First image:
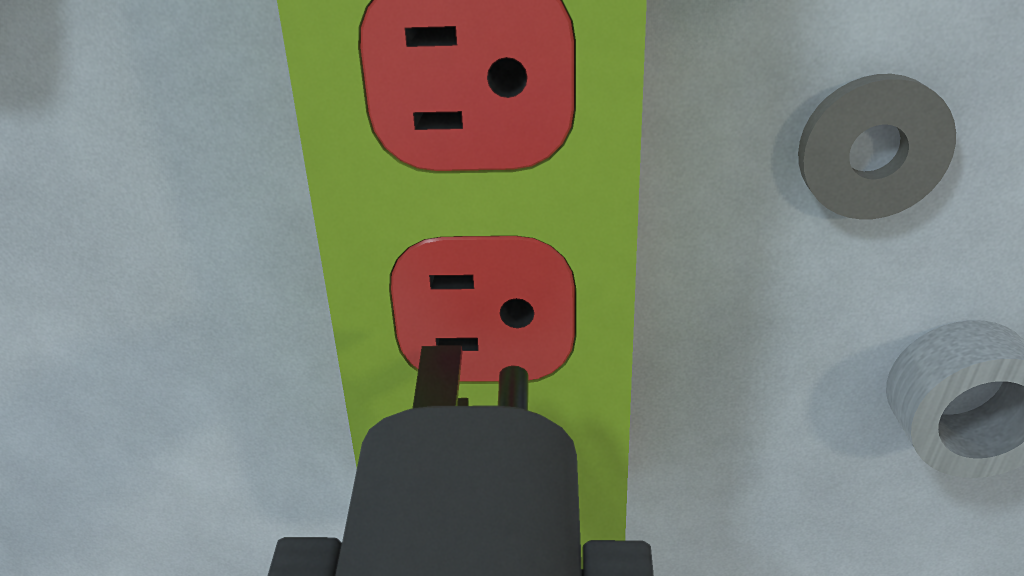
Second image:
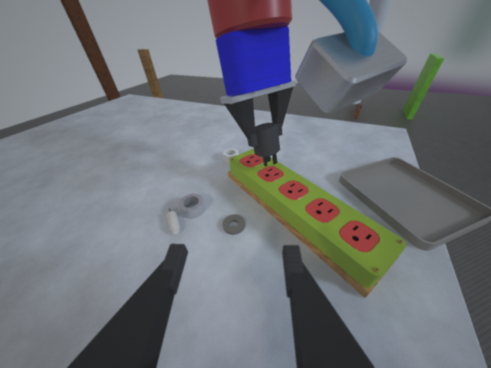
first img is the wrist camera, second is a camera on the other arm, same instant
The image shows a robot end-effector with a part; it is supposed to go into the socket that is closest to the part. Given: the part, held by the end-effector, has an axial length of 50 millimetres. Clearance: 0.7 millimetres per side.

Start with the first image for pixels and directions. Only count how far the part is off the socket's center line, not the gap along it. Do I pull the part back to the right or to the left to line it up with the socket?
left

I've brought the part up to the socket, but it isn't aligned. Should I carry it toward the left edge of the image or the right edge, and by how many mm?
The left edge, 0.6 mm

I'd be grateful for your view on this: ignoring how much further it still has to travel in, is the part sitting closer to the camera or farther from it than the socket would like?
farther

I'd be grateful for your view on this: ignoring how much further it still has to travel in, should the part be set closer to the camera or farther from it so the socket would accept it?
closer

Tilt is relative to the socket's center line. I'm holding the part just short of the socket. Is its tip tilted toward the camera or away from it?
Toward the camera.

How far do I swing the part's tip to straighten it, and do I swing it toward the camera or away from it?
13°, away from the camera

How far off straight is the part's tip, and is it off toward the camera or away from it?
13°, toward the camera

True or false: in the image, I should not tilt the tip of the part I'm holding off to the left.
True

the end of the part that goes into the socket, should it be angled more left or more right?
right

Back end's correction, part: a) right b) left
b
